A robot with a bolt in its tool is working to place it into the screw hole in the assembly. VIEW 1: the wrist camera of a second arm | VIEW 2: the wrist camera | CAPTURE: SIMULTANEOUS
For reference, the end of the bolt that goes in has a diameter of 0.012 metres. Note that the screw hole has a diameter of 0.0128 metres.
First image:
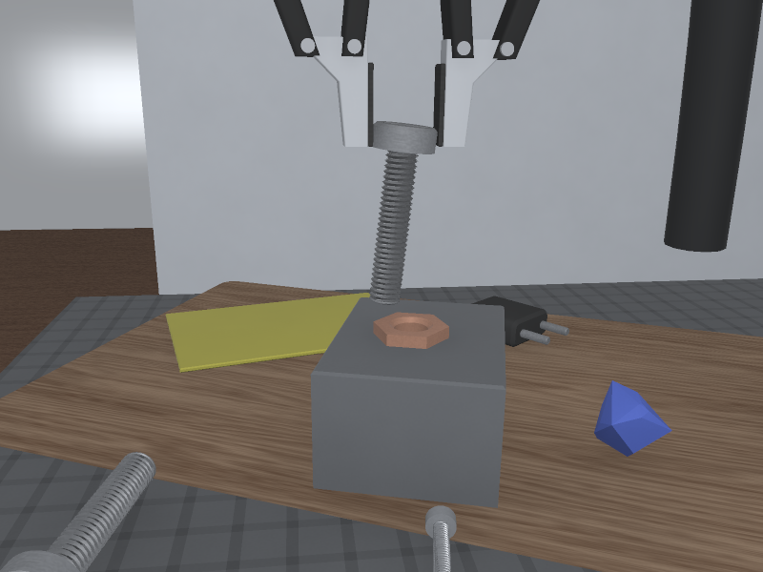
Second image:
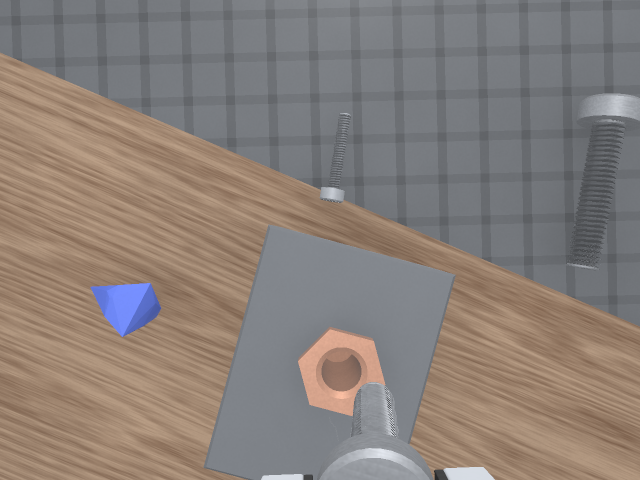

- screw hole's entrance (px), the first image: (411, 324)
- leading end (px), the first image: (384, 300)
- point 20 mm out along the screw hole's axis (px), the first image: (412, 272)
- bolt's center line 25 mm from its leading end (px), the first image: (392, 235)
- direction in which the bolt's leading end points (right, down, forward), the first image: [-0.11, 0.95, 0.29]
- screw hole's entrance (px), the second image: (341, 373)
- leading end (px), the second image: (374, 401)
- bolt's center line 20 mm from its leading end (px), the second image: (374, 424)
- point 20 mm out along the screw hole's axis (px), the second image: (344, 392)
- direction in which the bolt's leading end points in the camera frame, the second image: [0.10, -0.01, 1.00]
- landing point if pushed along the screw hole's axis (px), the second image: (371, 393)
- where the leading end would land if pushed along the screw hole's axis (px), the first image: (384, 318)
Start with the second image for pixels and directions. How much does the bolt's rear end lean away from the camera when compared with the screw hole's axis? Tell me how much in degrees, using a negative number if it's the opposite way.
-2
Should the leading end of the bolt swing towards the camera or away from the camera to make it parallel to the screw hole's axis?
towards
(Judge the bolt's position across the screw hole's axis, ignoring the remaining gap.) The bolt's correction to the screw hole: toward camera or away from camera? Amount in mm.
Toward camera, 9 mm.
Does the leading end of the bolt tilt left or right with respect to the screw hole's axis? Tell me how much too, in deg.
6° right
